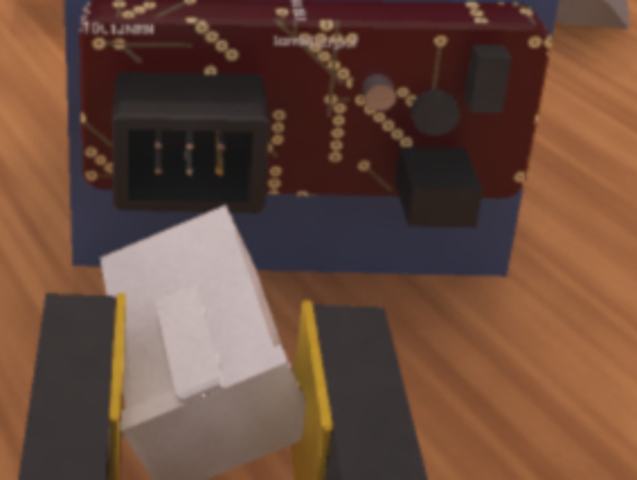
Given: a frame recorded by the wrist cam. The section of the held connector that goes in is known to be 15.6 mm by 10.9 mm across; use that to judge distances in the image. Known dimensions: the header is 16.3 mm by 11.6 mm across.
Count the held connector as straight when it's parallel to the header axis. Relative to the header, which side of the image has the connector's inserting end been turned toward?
Left
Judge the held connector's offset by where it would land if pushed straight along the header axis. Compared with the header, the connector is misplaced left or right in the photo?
Left
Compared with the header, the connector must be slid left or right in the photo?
Right
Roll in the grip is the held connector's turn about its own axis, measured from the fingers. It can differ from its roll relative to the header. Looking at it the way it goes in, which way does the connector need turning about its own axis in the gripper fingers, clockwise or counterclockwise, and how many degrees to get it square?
23° clockwise
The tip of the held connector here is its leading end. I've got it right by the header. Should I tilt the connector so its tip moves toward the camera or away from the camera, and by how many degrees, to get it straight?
Tip away from the camera, 2°
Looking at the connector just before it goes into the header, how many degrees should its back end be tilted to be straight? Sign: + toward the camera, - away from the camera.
+2°
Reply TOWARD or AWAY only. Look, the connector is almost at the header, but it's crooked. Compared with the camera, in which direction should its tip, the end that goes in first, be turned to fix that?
AWAY
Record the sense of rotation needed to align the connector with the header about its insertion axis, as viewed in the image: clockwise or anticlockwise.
clockwise
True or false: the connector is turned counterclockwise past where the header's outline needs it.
True
